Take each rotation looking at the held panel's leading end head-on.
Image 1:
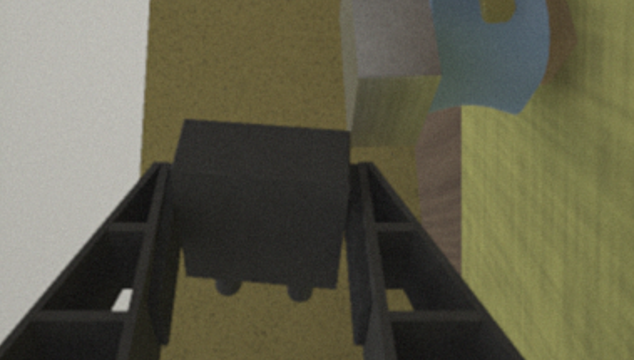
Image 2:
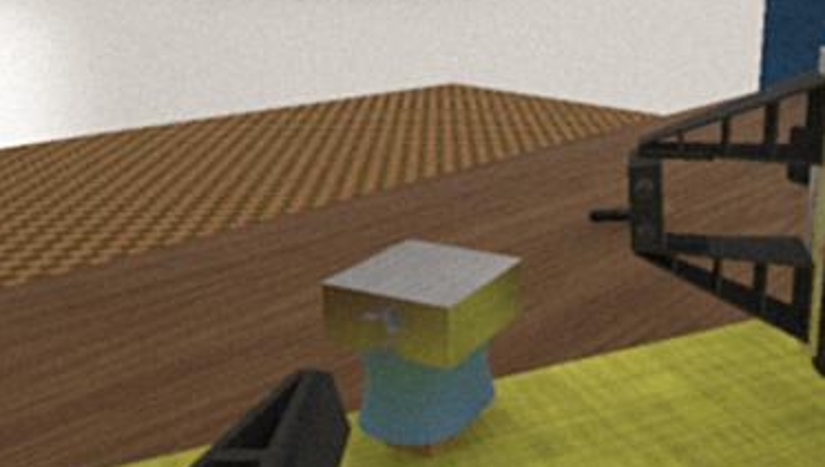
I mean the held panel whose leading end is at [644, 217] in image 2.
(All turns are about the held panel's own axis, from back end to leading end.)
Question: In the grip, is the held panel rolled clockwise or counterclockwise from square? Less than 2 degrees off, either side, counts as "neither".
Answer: Counterclockwise
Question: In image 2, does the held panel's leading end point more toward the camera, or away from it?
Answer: Toward
